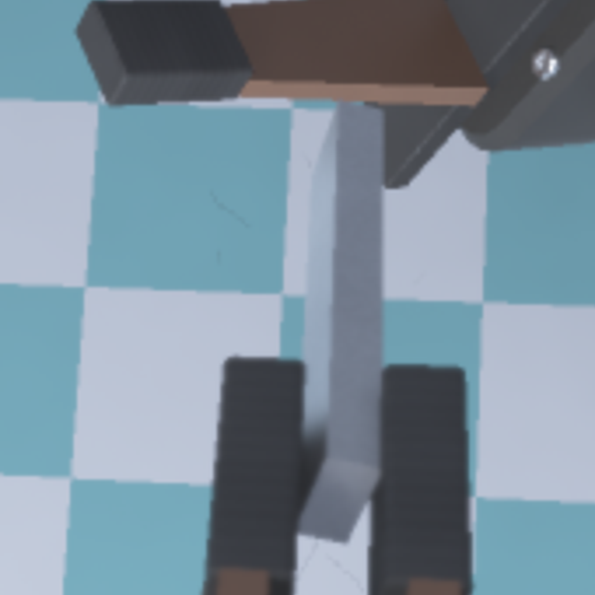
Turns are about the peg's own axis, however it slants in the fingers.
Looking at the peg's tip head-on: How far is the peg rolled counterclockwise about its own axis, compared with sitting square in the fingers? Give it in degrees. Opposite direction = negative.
13
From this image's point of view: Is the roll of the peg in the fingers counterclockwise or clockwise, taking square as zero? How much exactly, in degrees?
13° clockwise
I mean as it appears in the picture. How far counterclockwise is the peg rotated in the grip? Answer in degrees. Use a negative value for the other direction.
-13
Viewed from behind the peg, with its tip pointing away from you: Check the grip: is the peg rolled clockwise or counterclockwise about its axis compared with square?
clockwise
